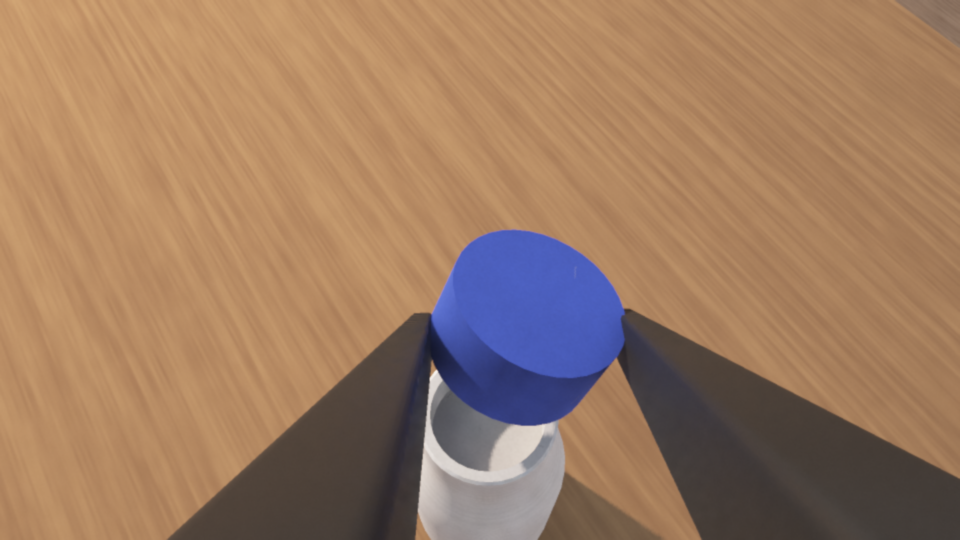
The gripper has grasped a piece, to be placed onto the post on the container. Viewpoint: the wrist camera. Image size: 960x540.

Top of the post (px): [488, 413]
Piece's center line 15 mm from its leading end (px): [533, 312]
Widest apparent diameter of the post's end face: 136 px
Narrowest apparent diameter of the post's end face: 130 px
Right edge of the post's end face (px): [555, 419]
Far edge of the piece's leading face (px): [508, 285]
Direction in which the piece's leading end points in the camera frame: [-0.32, 0.64, 0.70]
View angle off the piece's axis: 41°
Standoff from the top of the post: 18.1 mm
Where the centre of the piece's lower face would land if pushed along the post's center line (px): [506, 377]
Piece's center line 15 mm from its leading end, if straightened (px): [512, 322]

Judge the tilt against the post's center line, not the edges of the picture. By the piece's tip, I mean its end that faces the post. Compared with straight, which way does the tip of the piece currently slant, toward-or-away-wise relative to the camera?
Toward the camera

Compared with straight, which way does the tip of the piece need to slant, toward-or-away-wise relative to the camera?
Away from the camera

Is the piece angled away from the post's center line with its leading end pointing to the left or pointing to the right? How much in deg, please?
17° left

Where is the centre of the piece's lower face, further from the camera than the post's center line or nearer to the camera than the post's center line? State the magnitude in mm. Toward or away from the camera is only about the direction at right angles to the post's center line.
9.9 mm further

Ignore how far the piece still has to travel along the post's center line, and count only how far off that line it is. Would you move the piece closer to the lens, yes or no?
Yes

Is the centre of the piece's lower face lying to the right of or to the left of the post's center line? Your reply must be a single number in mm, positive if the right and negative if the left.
4.1

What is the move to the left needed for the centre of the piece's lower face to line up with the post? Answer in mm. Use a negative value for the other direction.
4.1
